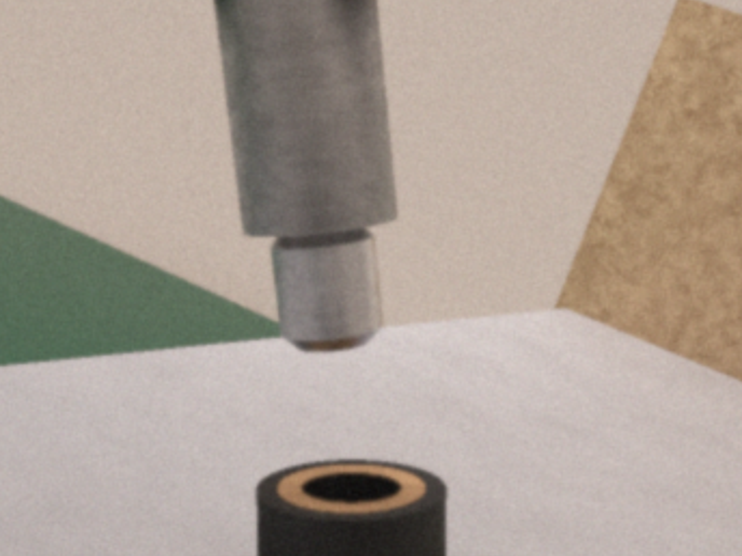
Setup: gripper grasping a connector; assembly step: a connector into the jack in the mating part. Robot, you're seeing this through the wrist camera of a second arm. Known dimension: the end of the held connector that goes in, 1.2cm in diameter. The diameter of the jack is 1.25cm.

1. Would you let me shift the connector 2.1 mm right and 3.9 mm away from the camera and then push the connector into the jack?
Not yet. Tilt the connector's tail end 6° right, pivoting on its leading end. Then make that move, and guide it straight in.
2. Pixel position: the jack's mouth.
(351, 487)
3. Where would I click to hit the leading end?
(333, 344)
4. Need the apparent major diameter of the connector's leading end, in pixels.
72 px
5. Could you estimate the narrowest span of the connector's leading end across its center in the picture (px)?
14 px
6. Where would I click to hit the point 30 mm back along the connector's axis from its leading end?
(304, 82)
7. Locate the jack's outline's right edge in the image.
(402, 487)
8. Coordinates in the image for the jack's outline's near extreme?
(351, 504)
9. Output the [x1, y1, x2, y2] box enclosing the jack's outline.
[300, 472, 401, 504]
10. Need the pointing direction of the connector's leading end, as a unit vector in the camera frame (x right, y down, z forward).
[0.10, 0.97, 0.22]
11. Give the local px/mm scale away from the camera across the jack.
2.6
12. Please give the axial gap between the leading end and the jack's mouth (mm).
18.8 mm
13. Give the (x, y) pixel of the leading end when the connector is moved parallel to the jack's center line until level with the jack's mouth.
(334, 497)
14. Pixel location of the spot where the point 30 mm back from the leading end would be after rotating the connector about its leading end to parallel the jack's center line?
(332, 80)
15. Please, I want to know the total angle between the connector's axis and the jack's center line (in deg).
6°
